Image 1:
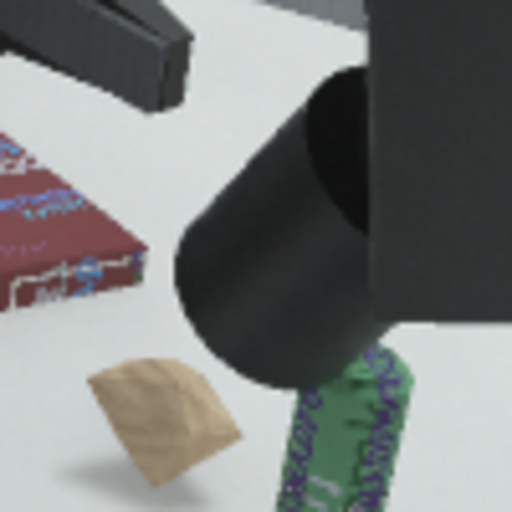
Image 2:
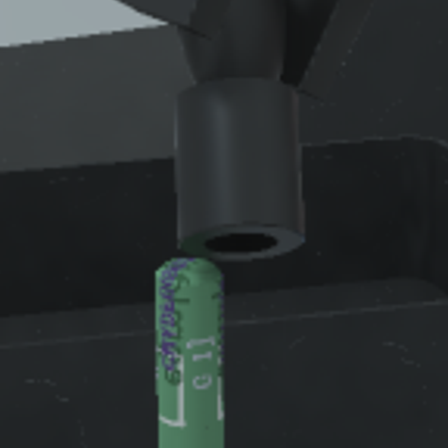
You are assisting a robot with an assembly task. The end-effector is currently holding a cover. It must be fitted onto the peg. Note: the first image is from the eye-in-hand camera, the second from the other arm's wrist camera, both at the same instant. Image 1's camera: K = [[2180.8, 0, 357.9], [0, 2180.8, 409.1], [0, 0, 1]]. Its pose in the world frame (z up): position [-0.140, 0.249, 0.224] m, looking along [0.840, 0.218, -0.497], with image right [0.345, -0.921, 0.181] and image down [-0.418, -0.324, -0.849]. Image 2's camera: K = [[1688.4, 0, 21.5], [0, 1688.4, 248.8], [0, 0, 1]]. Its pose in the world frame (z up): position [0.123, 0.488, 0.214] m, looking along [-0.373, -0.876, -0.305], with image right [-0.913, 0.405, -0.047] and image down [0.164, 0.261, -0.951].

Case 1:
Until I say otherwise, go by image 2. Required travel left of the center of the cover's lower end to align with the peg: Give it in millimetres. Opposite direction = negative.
7.4

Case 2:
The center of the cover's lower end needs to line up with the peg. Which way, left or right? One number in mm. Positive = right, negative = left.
-7.4

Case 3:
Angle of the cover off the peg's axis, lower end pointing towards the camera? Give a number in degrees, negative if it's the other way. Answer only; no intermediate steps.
34

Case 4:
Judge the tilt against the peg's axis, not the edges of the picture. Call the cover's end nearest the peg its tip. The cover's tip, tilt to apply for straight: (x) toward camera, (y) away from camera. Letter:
y

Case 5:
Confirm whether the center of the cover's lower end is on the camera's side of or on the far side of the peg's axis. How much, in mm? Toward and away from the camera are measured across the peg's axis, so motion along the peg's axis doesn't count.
camera's side, 4.7 mm

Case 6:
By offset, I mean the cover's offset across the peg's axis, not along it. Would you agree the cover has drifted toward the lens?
Yes
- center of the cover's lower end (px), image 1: (266, 298)
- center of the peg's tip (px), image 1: (361, 358)
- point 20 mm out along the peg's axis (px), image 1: (407, 138)
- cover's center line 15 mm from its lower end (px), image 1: (363, 204)
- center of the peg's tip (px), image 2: (188, 266)
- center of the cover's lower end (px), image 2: (241, 243)
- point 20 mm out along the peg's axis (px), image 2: (185, 128)
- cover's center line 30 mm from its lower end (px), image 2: (232, 40)
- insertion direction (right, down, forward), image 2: [0.05, 0.95, 0.30]
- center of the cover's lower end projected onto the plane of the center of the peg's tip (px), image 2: (241, 276)
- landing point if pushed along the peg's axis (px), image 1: (257, 348)

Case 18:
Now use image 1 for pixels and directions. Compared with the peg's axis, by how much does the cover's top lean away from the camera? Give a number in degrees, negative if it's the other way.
-25
